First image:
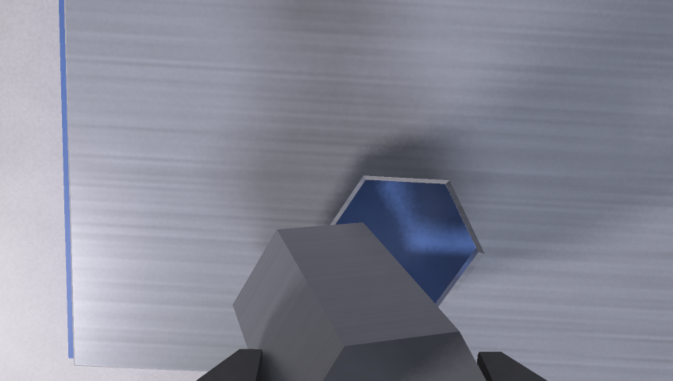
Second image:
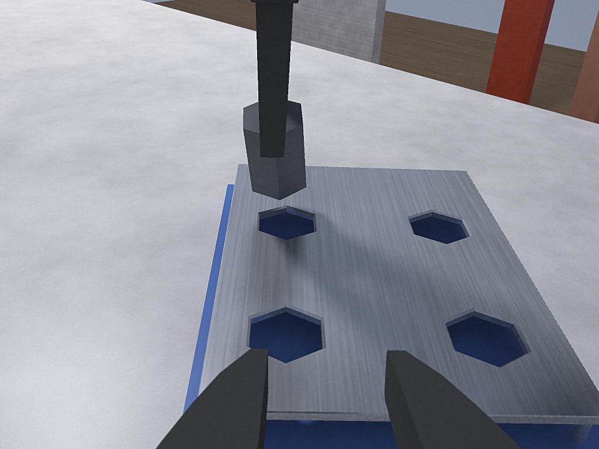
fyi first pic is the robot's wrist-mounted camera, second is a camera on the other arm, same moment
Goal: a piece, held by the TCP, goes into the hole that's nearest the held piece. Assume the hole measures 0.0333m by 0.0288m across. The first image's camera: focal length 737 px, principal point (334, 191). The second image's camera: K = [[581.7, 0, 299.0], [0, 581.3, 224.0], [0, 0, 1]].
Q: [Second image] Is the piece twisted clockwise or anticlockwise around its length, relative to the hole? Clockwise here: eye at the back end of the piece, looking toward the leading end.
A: Anticlockwise
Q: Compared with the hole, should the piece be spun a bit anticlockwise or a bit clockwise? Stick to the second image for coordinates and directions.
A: clockwise
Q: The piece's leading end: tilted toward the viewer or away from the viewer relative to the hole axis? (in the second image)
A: Away
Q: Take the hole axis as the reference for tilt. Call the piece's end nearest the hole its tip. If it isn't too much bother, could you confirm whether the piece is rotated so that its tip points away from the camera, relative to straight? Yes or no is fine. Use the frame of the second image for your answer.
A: Yes
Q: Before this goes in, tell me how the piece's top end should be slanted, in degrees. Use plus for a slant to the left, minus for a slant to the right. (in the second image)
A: -5°
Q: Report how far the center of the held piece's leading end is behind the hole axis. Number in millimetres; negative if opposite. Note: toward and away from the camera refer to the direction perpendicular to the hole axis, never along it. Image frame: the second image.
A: 16.8
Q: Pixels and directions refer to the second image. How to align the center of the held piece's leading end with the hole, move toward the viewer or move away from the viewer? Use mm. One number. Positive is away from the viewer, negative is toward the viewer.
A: -16.8
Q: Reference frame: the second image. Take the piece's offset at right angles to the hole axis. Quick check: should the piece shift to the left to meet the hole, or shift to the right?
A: It should shift to the right.
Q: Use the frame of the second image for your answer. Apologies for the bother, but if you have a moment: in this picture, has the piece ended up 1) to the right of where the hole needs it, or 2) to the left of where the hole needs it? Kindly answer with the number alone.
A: 2
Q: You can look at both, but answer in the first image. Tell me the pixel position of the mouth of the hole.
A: (400, 249)
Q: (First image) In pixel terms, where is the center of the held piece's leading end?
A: (318, 295)
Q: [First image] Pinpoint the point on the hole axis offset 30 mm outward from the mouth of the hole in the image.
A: (417, 303)
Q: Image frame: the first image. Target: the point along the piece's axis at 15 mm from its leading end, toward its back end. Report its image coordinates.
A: (341, 334)
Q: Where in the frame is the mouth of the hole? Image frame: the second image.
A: (286, 221)
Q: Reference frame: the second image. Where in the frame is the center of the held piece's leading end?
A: (278, 178)
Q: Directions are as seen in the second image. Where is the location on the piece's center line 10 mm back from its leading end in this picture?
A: (277, 164)
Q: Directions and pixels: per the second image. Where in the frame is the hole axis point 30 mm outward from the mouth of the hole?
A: (288, 169)
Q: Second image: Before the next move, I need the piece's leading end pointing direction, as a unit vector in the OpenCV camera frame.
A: [0.05, 0.68, 0.74]
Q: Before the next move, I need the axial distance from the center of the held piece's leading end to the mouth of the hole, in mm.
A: 16.6
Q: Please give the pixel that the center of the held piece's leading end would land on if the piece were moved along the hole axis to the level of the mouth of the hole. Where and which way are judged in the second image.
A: (278, 205)
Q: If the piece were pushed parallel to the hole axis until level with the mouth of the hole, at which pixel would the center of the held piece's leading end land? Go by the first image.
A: (319, 266)
